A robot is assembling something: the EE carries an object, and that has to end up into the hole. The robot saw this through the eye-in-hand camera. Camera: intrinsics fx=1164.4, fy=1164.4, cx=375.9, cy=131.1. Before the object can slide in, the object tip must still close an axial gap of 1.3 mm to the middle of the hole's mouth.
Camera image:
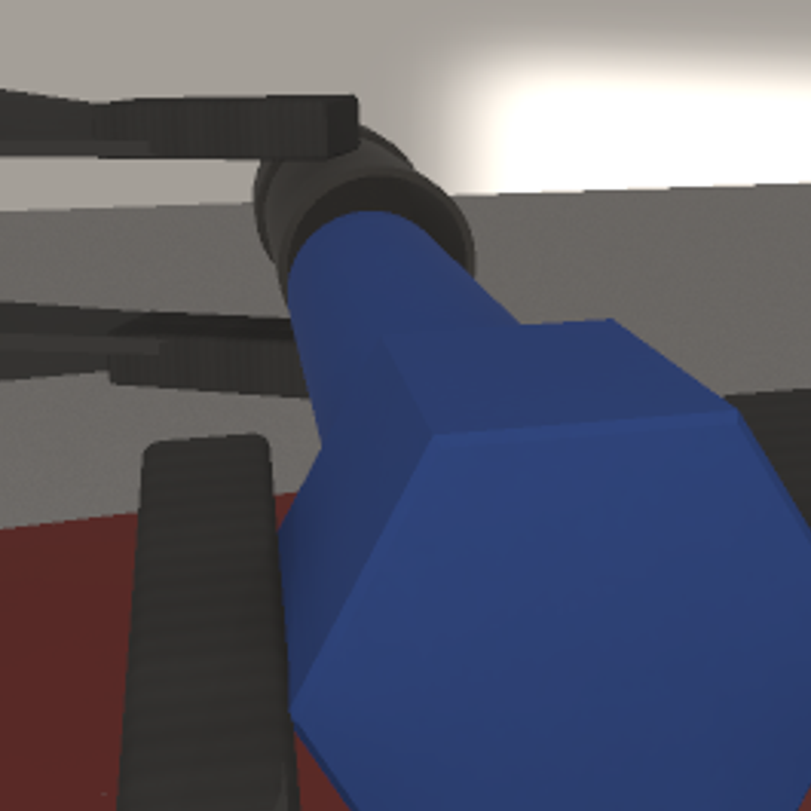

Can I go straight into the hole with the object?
No. Move the object 1.3 mm right and 3.2 mm up in the image. Then push it straight in.
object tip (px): [369, 292]
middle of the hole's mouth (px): [378, 265]
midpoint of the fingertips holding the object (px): [491, 492]
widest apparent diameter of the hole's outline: 181 px
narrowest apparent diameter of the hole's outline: 175 px
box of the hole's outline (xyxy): [287, 175, 466, 354]
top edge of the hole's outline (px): [378, 175]
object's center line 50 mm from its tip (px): [443, 421]
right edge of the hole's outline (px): [466, 263]
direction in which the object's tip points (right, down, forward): [-0.13, -0.08, 0.99]
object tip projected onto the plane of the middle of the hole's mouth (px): [368, 290]
